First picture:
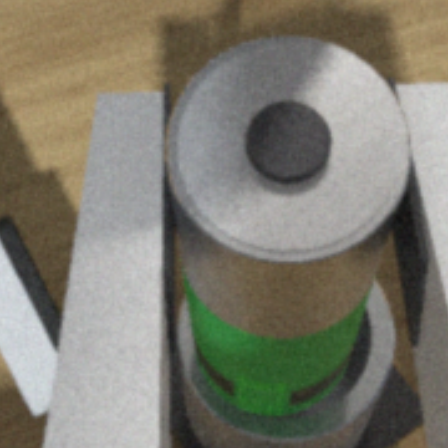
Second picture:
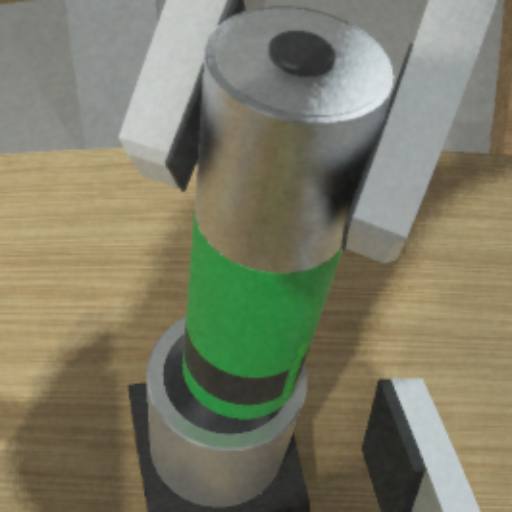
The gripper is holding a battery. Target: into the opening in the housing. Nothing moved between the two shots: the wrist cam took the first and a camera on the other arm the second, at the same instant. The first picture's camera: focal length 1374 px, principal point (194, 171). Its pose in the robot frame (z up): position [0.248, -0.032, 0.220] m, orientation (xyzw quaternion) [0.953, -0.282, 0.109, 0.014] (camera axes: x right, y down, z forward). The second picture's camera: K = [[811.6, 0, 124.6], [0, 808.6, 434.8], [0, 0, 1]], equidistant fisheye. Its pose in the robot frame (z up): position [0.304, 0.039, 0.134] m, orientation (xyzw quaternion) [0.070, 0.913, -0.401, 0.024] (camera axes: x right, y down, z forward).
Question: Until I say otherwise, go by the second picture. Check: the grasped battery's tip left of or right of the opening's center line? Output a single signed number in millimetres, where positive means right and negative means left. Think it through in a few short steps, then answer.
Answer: Tip at (240, 367), opening at (227, 375)
Gap along the axis ≈ 2.5 mm
Pushed straight in, it lands at (239, 373)
Its miss has a component of 11.8 px right
Scale that way ≈ 5.5 px/mm
Offset = 11.8 / 5.5 = 2.1 mm
Final answer: +2.1
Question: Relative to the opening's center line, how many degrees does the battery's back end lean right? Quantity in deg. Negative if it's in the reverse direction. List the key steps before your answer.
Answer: Tip at (240, 367)
50 mm back along its center line: (279, 177)
If it were straight, that would be at (271, 184)
The difference has a component of 6.9 px right
At about 7.9 px/mm, that's 6.9 / 7.9 = 0.9 mm
Its back end leans asin(0.9 / 50) = 1° that way, so its tip points left
Final answer: +1
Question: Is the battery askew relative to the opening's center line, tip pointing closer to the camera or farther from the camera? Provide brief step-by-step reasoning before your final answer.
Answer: If it were straight, the battery would be seen about 28° from end-on
It's seen about 30° from end-on
Its back end leans 30 - 28 = 2° farther from the camera, so its tip points closer to the camera
Final answer: Closer
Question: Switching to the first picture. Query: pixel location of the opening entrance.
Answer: (285, 333)
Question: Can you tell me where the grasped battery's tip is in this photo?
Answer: (272, 337)
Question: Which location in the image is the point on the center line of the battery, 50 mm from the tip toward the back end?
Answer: (281, 218)
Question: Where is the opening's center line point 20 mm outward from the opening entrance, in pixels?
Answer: (291, 288)
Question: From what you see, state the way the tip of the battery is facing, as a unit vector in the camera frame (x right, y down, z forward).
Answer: [0.03, 0.35, 0.94]
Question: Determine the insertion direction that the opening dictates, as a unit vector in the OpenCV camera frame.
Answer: [0.02, 0.38, 0.93]
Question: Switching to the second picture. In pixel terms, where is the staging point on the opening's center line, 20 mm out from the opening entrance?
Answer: (235, 318)
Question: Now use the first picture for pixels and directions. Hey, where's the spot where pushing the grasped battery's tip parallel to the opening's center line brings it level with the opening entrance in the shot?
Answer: (271, 342)
